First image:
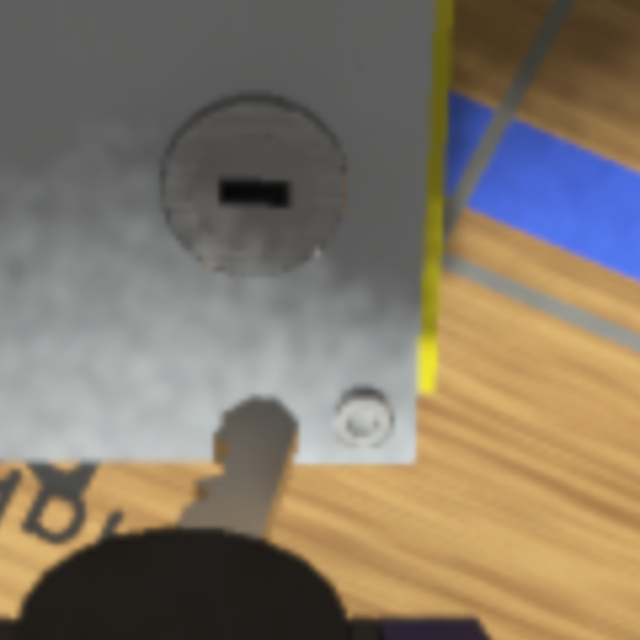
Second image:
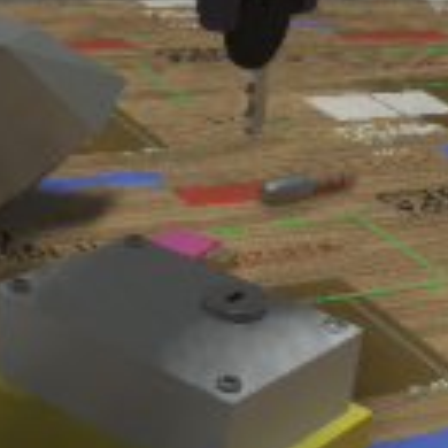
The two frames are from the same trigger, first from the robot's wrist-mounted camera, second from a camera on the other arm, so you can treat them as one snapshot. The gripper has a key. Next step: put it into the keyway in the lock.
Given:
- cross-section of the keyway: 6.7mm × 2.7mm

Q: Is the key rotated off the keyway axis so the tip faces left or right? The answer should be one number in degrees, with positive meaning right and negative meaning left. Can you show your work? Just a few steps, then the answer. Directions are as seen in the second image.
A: Tip at (253, 134)
30 mm back along its center line: (259, 18)
If it were straight, that would be at (268, 8)
The difference has a component of 8.1 px left
At about 4.33 px/mm, that's 8.1 / 4.33 = 1.9 mm
Its tail end leans asin(1.9 / 30) = 4° that way, so its tip points right
Answer: +4
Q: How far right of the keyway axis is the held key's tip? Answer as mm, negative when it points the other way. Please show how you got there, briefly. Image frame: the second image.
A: Tip at (253, 134), keyway at (235, 297)
Gap along the axis ≈ 44.3 mm
Pushed straight in, it lands at (232, 297)
Its miss has a component of 2.2 px left
Scale that way ≈ 3.79 px/mm
Offset = 2.2 / 3.79 = 0.6 mm
Answer: -0.6
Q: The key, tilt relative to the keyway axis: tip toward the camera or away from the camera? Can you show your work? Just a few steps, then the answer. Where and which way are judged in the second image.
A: If it were straight, the key would be seen about 72° from end-on
It's seen about 59° from end-on
Its tail end leans 72 - 59 = 13° toward the camera, so its tip points away from the camera
Answer: away
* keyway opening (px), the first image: (254, 193)
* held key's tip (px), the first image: (265, 409)
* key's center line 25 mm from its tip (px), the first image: (195, 606)
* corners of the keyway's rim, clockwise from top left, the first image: (219, 179), (290, 180), (289, 206), (219, 206)
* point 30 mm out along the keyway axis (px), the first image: (265, 332)
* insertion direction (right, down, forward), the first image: [0.00, -0.31, 0.95]
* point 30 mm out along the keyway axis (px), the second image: (248, 189)
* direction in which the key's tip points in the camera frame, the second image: [-0.02, 0.71, 0.70]
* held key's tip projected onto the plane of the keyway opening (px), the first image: (249, 189)
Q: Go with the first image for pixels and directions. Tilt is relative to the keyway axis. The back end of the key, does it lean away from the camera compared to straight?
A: Yes
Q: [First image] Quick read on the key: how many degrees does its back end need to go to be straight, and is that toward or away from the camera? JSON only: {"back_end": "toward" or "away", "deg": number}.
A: {"back_end": "toward", "deg": 3}
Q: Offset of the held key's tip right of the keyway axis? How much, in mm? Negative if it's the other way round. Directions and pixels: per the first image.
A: -0.4
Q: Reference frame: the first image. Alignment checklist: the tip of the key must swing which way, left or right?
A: left
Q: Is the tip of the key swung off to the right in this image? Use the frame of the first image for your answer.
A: Yes.
